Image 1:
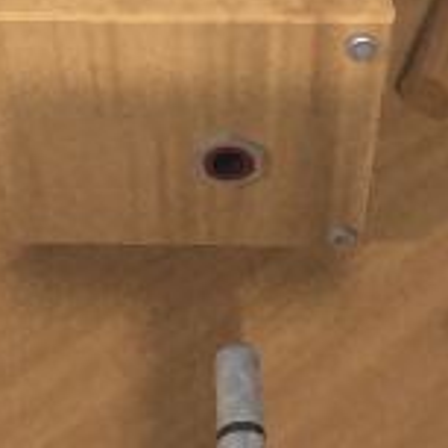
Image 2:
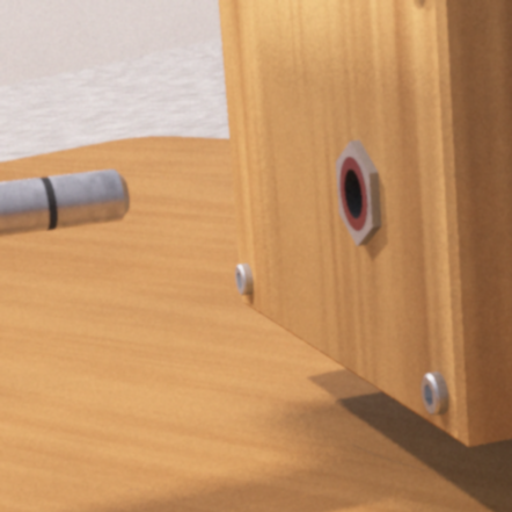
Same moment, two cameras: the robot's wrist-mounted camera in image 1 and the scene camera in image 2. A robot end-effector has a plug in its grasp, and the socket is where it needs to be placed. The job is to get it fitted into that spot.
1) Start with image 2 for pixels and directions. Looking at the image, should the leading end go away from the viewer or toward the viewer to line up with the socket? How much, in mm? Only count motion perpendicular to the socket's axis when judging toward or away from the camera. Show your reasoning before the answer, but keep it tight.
Image 2: leading end at (124,194), socket at (353,194)
Image 1: leading end at (237,350), socket at (229,164)
Let g be the gap along the axis, d the offset away from image 2's camera, and s the offset downward in image 2
s ≈ -3.4 mm
In image 2 it looks 27.7 mm out along the axis: 0.94 g + 0.34 d = 27.7
In image 1 it looks 1.1 mm across the axis (right is positive): -0.99 d + 0.17 s = 1.1
Solving: g = 30.1 mm, d = -1.7 mm
Final answer: away, 1.7 mm
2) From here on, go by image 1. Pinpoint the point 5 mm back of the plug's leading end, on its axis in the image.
(239,394)
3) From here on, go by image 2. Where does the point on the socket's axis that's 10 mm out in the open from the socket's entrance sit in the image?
(280,203)
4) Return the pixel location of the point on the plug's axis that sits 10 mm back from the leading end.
(42,204)
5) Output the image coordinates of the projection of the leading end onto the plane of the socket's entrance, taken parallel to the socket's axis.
(354,167)
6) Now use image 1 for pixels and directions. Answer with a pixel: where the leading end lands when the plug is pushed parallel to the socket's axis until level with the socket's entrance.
(235,150)
